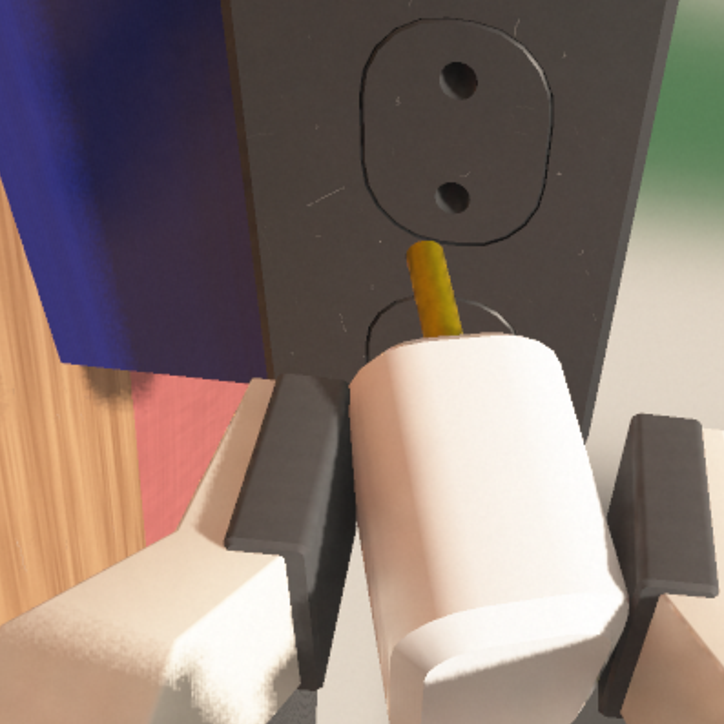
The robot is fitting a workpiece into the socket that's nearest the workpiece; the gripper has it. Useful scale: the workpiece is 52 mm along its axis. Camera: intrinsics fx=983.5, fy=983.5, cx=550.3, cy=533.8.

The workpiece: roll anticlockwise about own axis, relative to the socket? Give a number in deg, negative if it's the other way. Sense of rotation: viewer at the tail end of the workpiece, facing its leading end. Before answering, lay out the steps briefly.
Across its leading end, its midline runs from (404, 309) to (438, 306)
Matched to the socket, that would run from (404, 309) to (438, 306)
So it's rolled about 0°
=> 0
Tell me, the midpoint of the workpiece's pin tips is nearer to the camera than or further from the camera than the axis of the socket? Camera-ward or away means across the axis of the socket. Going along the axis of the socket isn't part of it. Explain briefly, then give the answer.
Leading end at (421, 307), socket at (455, 142)
Gap along the axis ≈ 44.0 mm
Pushed straight in, it lands at (454, 133)
Its miss has a component of 8.4 px nearer to the camera
Scale that way ≈ 6.14 px/mm
Offset = 8.4 / 6.14 = 1.4 mm
=> nearer
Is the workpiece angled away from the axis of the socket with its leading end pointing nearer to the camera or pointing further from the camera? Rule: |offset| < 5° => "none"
nearer
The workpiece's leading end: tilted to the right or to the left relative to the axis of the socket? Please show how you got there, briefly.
Leading end at (421, 307)
50 mm back along its center line: (504, 684)
If it were straight, that would be at (357, 642)
The difference has a component of 158.5 px to the right
At about 10.47 px/mm, that's 158.5 / 10.47 = 15.1 mm
Its tail end leans asin(15.1 / 50) = 18° that way, so its leading end points to the left
=> left
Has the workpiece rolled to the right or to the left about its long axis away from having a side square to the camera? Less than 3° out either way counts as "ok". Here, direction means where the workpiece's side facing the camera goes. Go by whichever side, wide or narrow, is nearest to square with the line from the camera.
right
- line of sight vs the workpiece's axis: 49°
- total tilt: 20°
